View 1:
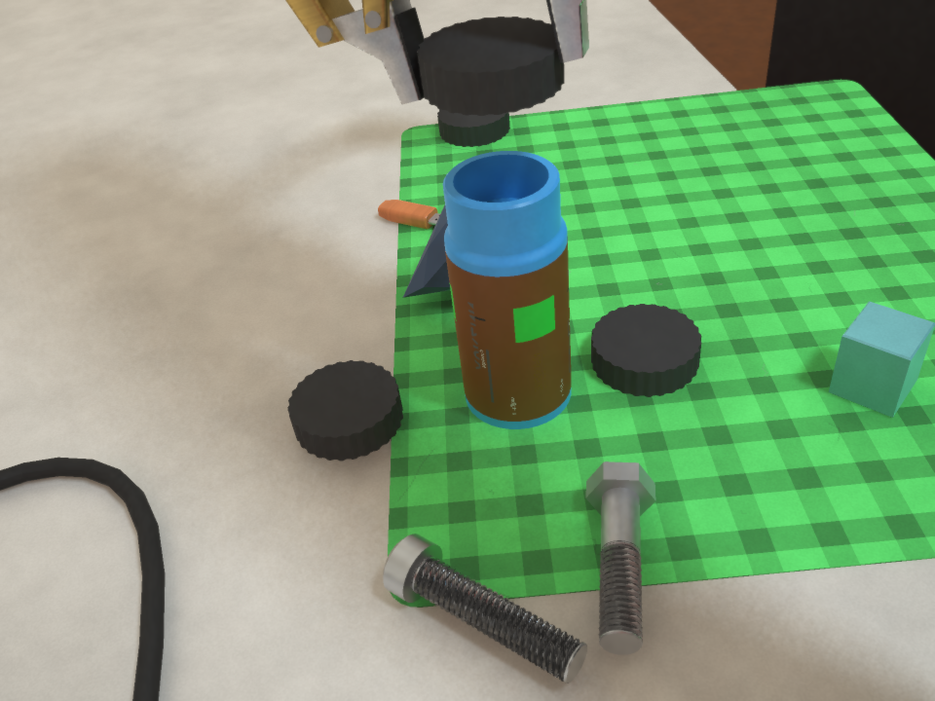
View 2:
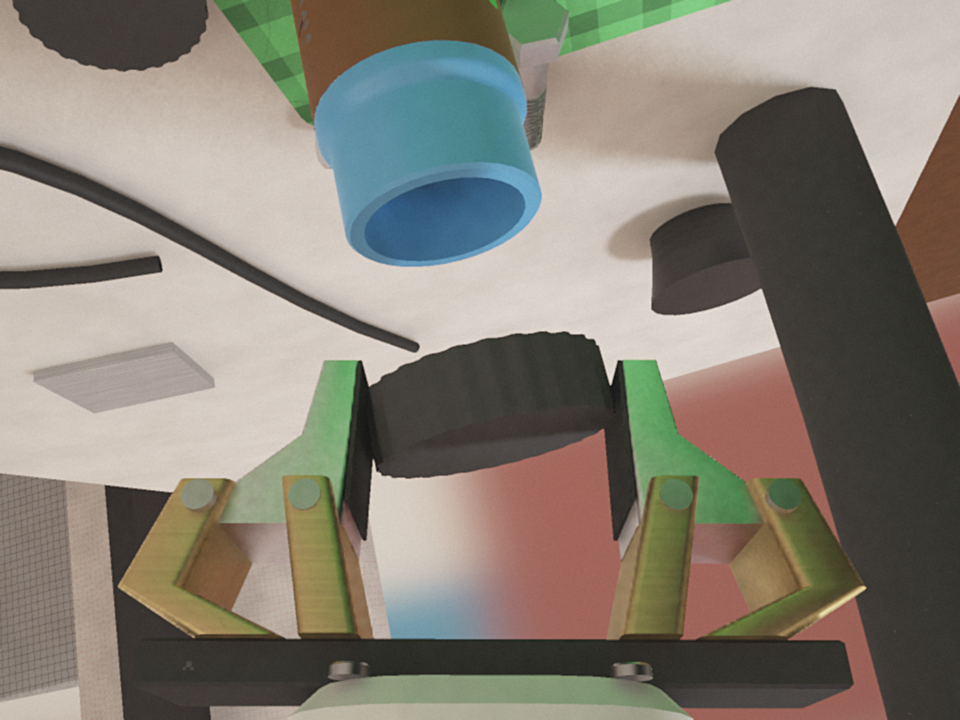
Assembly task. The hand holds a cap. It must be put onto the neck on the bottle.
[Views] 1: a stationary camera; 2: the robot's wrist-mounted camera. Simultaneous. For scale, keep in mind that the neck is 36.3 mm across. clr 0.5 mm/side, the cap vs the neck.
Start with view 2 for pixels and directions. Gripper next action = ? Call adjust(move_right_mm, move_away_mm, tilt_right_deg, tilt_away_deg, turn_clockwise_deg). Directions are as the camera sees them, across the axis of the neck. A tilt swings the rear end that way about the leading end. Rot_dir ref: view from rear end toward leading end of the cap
adjust(0.0, 0.2, 0, 0, 0)
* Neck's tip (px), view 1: [500, 177]
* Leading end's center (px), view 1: [493, 84]
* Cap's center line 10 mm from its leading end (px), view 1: [490, 49]
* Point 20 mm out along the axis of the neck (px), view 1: [495, 117]
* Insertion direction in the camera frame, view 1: [0.10, 0.76, 0.64]
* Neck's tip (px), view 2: [445, 222]
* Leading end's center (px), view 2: [482, 378]
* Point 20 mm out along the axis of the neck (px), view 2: [469, 323]
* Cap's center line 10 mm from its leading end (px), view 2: [495, 434]
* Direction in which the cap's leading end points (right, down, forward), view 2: [-0.22, -0.93, 0.30]
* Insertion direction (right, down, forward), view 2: [-0.22, -0.93, 0.30]
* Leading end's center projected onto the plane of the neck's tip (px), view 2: [445, 222]
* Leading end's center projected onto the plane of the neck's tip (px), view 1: [500, 177]
